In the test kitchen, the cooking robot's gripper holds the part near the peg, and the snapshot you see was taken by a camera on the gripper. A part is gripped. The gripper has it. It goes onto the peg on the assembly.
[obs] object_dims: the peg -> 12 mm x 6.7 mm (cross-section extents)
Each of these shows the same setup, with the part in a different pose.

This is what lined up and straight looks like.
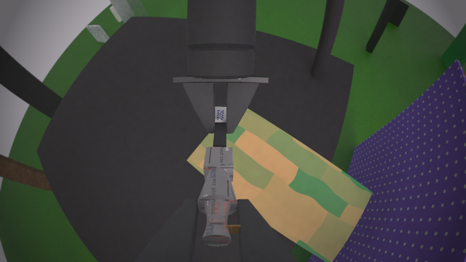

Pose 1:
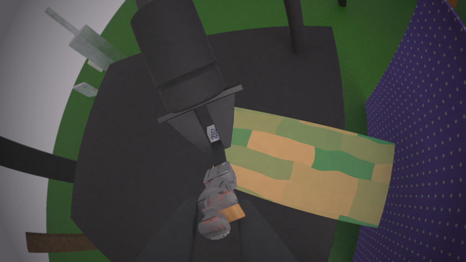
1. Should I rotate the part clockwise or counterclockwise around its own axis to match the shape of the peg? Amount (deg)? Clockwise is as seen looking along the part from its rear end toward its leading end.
6° clockwise

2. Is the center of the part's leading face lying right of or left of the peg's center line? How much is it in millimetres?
0.1 mm left

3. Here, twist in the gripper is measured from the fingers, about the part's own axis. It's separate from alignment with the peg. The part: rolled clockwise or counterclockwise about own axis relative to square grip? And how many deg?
27° counterclockwise

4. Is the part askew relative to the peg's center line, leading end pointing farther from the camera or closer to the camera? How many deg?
20° farther
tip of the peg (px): (220, 166)
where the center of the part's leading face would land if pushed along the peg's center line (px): (220, 166)

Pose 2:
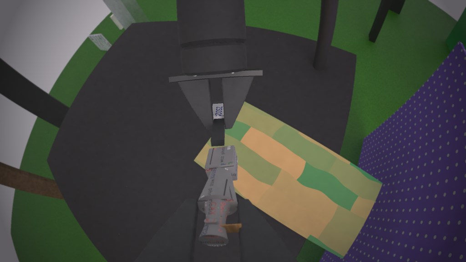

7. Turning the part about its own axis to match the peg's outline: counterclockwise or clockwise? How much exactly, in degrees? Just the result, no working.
8° clockwise

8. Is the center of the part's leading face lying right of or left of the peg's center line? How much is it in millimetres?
6.0 mm right

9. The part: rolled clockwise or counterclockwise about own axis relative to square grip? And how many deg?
13° counterclockwise

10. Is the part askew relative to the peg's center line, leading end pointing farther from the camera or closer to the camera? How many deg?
1° closer
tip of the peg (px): (217, 143)
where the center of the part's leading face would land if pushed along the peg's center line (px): (223, 145)
